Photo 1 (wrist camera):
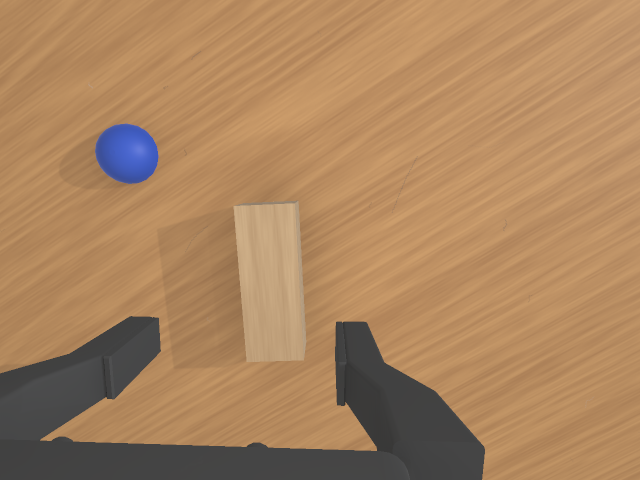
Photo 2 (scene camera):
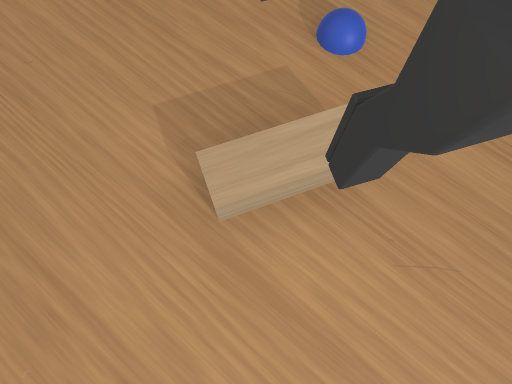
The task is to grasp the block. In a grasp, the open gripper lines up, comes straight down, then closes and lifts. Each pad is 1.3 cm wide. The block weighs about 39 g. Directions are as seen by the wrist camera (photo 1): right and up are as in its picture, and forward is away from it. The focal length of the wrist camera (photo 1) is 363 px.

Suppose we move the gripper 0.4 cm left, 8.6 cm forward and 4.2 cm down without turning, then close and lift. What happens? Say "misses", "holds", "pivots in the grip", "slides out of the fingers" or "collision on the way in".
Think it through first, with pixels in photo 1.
Open fingertips: [216, 367] and [323, 370]
Their height above the table: 1.1 cm
Way in: clear.
Between the pads: nothing. They close 0.4 cm to the side of it.
Answer: misses
